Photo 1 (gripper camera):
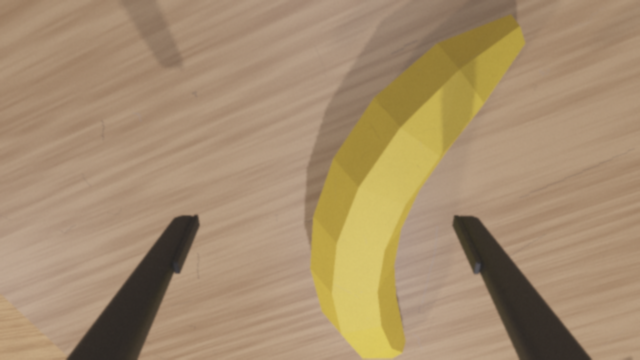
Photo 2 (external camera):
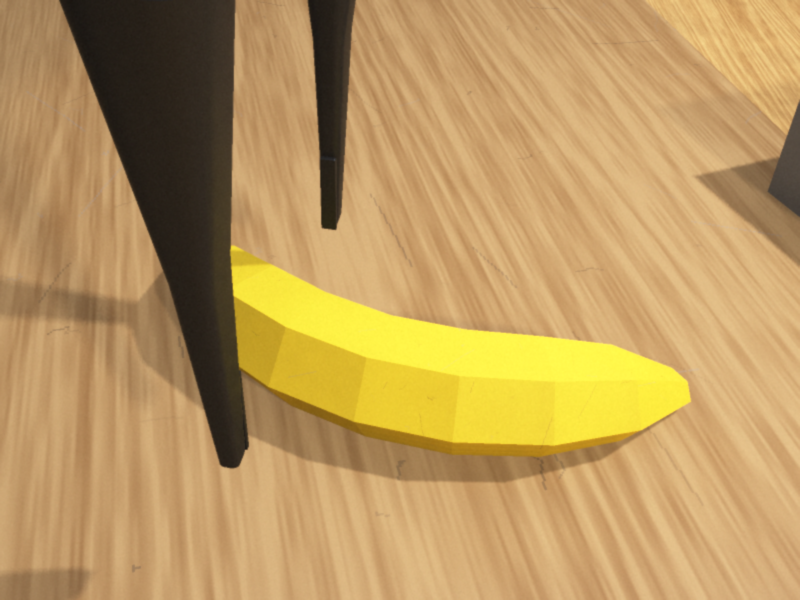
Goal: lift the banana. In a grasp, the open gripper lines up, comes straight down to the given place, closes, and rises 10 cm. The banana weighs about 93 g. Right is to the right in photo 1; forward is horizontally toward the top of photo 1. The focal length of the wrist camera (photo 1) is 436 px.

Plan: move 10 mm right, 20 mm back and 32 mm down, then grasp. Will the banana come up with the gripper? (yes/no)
yes

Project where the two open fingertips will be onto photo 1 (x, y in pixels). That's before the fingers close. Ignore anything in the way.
[251, 215] and [448, 215]
